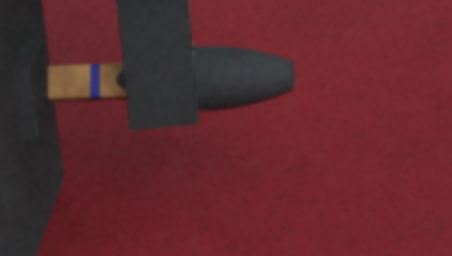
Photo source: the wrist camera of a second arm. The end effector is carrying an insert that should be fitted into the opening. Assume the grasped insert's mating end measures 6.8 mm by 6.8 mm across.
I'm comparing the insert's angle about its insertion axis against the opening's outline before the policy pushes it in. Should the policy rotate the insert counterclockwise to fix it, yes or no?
Yes.

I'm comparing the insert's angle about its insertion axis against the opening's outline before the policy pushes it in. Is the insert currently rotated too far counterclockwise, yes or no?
No.

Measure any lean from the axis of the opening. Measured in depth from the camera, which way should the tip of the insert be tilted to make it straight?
Toward the camera

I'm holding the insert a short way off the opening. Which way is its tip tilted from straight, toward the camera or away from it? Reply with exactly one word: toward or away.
away

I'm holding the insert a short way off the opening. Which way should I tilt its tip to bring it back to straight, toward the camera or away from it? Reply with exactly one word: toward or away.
toward

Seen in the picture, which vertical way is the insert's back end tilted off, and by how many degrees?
Down, 2°

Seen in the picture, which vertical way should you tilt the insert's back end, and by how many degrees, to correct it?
Up, 2°

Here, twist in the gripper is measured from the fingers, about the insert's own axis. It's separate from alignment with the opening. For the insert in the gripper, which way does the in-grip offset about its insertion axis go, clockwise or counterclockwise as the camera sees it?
clockwise

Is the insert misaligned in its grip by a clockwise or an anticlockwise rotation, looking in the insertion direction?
Clockwise

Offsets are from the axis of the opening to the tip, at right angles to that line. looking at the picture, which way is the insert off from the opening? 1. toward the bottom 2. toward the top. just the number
2

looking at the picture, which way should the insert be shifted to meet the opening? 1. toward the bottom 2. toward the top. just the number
1
